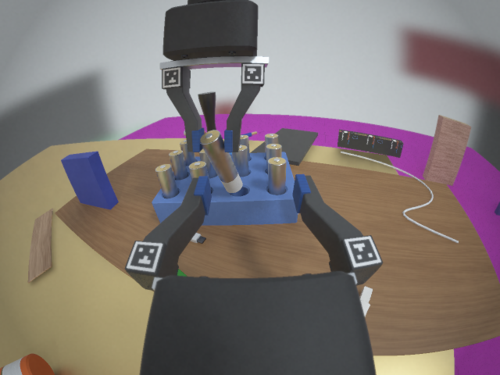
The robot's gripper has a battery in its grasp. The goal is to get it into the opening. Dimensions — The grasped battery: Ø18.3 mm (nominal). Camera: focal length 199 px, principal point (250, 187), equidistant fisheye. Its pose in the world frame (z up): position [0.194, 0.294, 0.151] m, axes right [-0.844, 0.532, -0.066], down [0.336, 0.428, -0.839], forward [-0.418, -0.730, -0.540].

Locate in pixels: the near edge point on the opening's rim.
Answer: (240, 195)

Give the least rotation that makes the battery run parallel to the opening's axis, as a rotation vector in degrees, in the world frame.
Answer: [9, -19, 0]

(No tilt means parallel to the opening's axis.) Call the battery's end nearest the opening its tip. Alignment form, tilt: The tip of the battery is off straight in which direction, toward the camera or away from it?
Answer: The tip is off straight by 16.6° away from the camera.

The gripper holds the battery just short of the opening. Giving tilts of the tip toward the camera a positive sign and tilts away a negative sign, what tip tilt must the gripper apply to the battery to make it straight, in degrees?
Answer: +16.6°

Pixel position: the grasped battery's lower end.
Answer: (234, 186)

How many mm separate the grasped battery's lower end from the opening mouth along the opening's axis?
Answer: 9 mm

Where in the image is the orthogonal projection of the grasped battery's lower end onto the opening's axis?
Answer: (238, 183)

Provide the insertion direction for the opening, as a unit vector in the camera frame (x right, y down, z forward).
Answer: [0.07, 0.84, 0.54]

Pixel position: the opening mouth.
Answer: (239, 190)

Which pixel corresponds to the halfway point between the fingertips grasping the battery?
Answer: (214, 149)

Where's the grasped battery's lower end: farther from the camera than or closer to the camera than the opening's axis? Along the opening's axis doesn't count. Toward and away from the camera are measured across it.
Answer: Closer

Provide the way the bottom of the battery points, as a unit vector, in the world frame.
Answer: [-0.32, -0.15, -0.93]

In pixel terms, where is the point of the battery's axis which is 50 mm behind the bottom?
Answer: (216, 150)

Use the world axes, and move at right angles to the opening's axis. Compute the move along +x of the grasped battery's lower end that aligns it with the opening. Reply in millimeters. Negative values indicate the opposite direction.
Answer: -6

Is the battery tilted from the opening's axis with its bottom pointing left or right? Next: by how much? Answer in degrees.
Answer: Right, 13.1°

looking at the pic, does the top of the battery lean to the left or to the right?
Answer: left

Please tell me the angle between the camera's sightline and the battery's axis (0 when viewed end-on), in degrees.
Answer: 43.5°

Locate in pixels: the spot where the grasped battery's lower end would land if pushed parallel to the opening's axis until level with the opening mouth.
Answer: (235, 193)

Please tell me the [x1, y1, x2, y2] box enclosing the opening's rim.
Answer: [230, 185, 248, 195]
